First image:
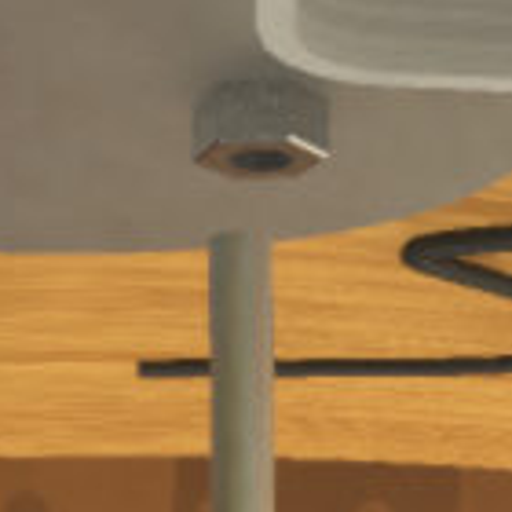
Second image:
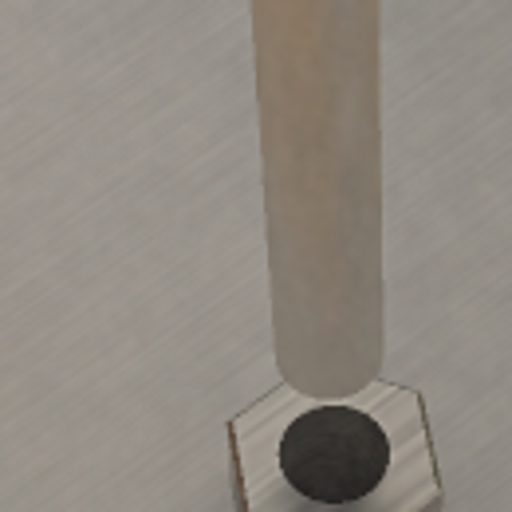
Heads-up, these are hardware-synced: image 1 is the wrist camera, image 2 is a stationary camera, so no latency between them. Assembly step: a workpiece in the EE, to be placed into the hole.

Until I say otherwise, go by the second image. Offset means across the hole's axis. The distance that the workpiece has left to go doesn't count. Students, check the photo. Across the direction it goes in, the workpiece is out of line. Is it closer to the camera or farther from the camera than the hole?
Farther
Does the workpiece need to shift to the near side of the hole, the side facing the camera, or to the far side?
near
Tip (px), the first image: (241, 239)
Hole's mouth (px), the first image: (261, 160)
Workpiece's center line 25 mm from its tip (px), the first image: (242, 466)
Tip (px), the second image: (329, 352)
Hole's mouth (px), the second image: (334, 453)
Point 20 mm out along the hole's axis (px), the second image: (335, 293)
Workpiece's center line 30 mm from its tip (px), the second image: (317, 74)
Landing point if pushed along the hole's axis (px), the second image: (329, 423)
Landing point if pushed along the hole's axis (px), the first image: (240, 161)
